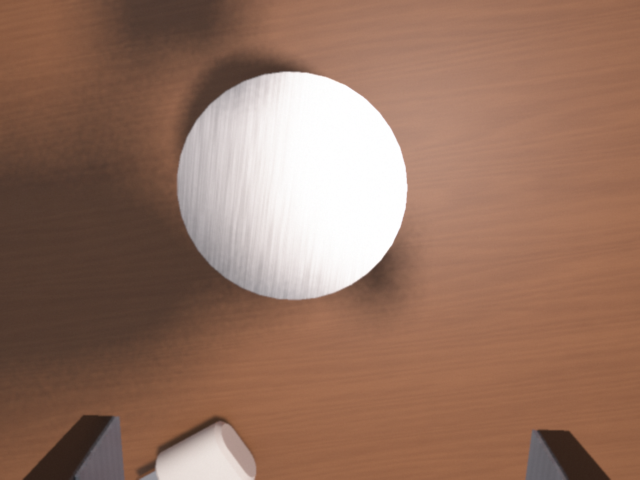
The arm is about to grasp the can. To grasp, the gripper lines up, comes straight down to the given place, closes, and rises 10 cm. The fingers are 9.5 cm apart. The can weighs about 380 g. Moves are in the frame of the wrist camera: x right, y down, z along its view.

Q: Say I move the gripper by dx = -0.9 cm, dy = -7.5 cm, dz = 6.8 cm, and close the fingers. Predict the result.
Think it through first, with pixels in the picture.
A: Open fingertips: (165, 178) and (427, 184)
Their height above the table: 8.8 cm
Way in: clear.
The fingers overlap it by 2.2 cm from their tips.
Width at the pads: 7.3 cm
Once gripped, the pads press on it head-on.
Weight: about 380 g
Center of mass: (301, 170), 0.1 cm horizontally from the middle of where it's gripped
The pads can hold that.
Answer: It's held firmly, and lifts cleanly.

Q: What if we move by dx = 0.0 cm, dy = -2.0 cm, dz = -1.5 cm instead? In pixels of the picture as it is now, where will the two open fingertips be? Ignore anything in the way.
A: (97, 393) and (552, 407)

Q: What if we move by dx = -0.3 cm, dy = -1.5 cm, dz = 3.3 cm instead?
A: (154, 365) and (474, 374)

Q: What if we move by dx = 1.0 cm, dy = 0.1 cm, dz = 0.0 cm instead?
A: (167, 464) and (570, 477)

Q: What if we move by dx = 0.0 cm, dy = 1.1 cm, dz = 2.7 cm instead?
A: (158, 460) and (490, 471)

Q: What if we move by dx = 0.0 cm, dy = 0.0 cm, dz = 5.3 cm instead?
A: (180, 396) and (465, 405)
